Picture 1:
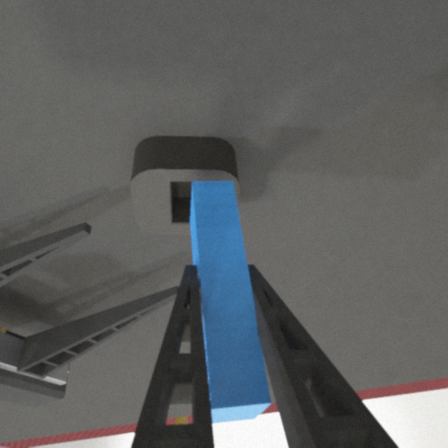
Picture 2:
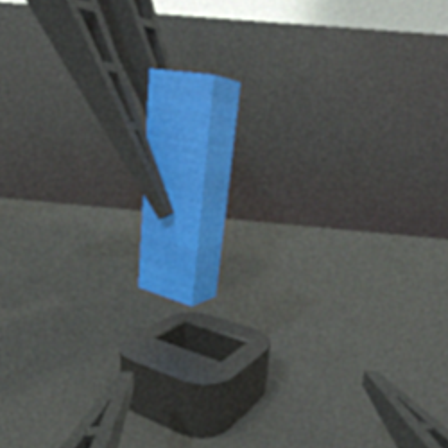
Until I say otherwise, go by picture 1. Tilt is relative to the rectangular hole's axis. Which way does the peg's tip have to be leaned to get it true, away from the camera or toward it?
Away
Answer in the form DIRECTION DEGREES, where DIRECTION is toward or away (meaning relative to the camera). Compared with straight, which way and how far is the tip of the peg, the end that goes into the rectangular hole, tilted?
toward 2
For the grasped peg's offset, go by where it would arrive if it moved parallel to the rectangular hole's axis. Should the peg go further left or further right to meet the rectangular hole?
left
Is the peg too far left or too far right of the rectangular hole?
right
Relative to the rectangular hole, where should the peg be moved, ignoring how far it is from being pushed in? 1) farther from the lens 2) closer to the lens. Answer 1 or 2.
1
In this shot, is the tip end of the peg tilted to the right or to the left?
It's tilted to the left.
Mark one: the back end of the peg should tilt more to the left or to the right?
left
